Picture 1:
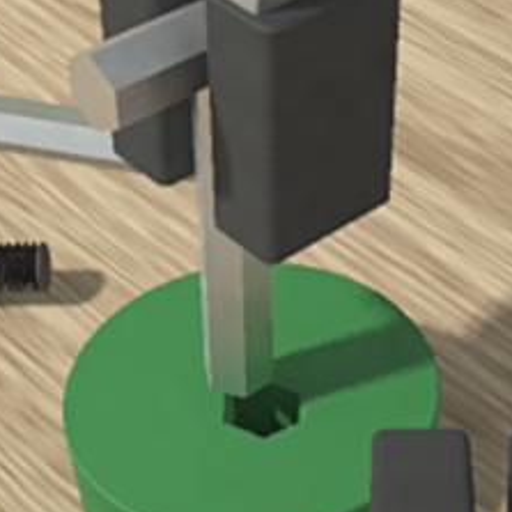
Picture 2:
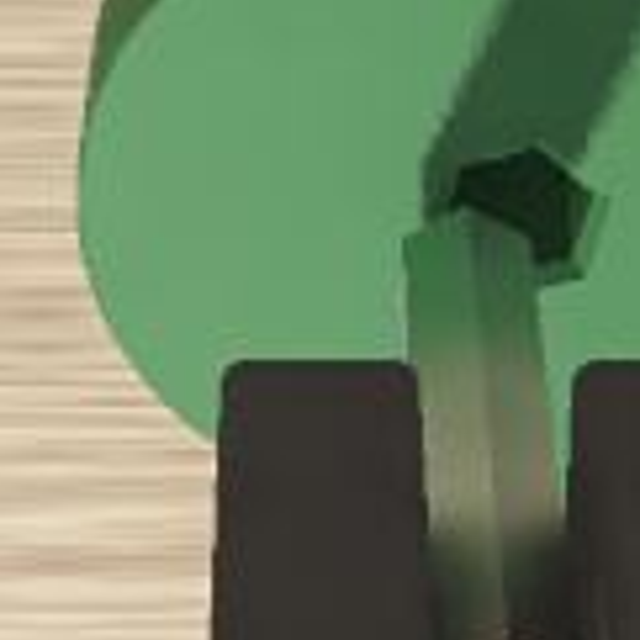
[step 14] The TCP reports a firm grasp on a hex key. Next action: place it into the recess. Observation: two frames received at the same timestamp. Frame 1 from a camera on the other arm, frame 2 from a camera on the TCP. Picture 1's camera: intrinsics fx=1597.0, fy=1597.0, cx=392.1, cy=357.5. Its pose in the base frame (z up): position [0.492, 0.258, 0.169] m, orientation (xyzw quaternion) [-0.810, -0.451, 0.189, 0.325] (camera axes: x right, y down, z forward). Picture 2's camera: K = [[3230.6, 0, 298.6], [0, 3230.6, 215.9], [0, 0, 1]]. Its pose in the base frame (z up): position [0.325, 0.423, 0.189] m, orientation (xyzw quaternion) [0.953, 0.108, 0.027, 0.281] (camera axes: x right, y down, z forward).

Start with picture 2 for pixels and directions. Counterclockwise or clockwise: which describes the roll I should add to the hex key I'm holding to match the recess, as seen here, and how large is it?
Clockwise, 13°.
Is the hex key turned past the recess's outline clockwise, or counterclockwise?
counterclockwise
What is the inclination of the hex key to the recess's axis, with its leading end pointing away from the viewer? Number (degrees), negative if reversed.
4
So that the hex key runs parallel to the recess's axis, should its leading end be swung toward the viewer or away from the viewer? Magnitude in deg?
toward, 4 degrees
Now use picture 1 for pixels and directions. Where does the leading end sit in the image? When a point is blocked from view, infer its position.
(239, 375)
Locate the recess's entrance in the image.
(265, 403)
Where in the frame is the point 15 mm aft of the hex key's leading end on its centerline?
(236, 288)
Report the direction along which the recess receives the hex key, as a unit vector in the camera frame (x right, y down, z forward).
[0.01, 0.70, 0.72]
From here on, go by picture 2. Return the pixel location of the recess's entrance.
(517, 221)
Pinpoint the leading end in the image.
(464, 266)
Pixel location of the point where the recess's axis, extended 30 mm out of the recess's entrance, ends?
(543, 510)
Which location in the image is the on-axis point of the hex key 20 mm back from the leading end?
(479, 436)
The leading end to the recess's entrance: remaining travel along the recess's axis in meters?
0.004 m
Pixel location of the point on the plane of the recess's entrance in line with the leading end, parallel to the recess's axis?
(462, 235)
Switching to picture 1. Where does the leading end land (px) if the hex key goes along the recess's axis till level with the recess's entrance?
(241, 394)
